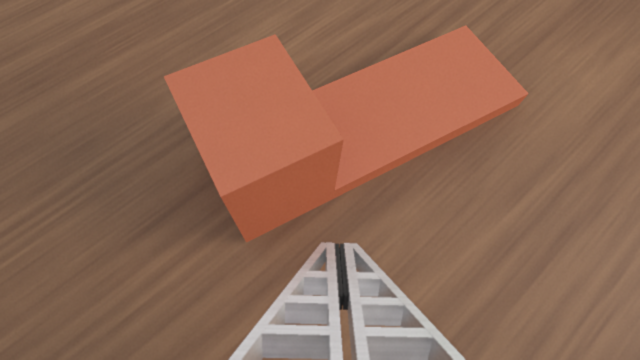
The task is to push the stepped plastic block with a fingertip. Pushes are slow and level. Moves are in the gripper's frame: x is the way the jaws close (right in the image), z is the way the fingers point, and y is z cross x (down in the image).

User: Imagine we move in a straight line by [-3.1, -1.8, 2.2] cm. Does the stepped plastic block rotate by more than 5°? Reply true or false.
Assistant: true

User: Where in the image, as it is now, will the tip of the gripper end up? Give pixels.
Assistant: [254, 173]
